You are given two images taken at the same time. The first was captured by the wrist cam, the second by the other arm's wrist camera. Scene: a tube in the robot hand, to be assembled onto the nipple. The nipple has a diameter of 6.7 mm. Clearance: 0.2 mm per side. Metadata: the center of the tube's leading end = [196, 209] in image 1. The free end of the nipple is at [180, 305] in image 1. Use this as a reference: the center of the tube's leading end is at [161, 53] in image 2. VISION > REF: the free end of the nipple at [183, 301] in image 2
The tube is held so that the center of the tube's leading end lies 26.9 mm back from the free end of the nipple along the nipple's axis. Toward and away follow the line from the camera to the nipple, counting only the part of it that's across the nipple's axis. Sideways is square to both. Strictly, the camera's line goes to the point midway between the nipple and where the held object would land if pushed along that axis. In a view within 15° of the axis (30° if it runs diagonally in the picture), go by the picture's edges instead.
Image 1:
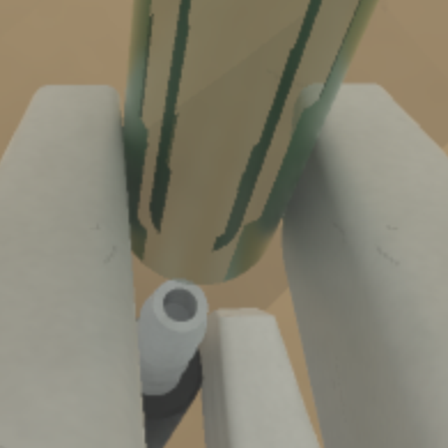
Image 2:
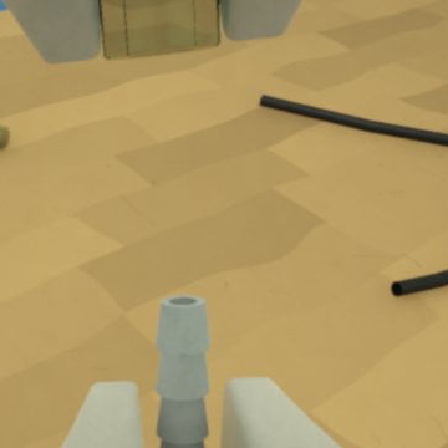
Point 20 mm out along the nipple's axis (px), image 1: [212, 233]
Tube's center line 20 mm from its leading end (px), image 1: [223, 101]
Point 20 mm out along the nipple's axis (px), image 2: [184, 122]
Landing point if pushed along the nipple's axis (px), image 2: [163, 303]
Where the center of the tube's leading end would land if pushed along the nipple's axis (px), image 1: [155, 310]
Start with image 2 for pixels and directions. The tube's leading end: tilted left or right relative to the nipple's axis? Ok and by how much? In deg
Right, 3°
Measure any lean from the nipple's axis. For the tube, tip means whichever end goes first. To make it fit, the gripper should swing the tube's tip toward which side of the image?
Left
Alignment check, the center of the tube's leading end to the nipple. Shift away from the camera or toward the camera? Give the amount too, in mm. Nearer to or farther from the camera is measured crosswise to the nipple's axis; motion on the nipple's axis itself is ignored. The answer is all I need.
Away, 0.6 mm
